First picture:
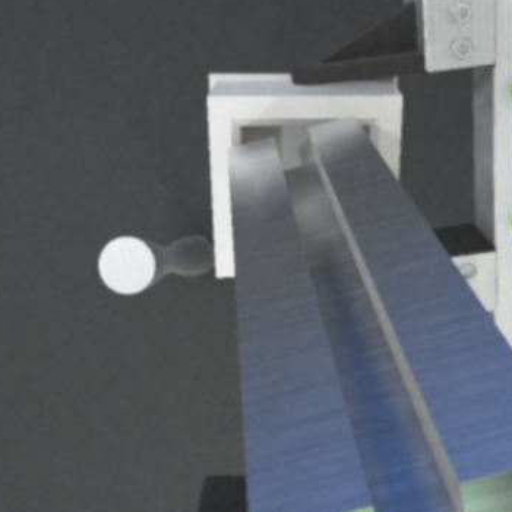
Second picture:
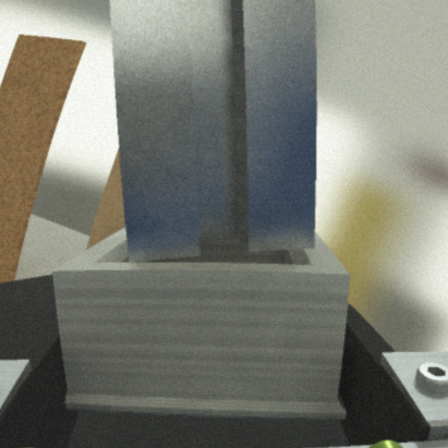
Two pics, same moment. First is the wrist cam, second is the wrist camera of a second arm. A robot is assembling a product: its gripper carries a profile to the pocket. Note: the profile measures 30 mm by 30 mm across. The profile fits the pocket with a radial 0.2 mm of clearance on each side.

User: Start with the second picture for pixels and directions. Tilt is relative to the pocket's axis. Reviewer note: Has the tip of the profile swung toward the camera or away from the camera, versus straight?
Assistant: The tip has swung 4.7° away from the camera.

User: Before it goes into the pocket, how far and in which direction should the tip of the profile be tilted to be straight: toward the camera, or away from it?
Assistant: 4.7° toward the camera

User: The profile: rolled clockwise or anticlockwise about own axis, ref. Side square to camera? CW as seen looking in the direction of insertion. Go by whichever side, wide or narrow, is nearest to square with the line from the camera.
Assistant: Anticlockwise

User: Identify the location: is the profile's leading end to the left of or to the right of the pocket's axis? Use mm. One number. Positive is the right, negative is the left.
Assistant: 0.1

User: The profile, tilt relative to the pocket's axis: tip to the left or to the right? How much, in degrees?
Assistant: Right, 2.0 deg

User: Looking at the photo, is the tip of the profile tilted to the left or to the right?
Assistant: To the right.

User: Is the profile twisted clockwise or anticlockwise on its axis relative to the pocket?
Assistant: Anticlockwise

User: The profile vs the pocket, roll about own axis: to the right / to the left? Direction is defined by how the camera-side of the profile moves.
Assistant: Right
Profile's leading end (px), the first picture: (305, 192)
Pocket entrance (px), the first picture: (305, 190)
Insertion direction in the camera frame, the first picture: [-0.02, -0.41, 0.91]
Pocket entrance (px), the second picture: (209, 242)
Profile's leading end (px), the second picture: (210, 232)
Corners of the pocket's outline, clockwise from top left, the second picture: (108, 260), (147, 231), (285, 232), (298, 262)
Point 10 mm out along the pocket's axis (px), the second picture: (209, 190)
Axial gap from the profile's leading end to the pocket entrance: 2.0 mm
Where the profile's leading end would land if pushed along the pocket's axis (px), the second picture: (210, 242)
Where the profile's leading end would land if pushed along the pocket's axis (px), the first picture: (305, 190)

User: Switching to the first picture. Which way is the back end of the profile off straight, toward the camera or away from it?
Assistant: Away from the camera, by 1.9°.

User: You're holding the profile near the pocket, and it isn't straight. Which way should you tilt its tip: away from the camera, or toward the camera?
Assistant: away
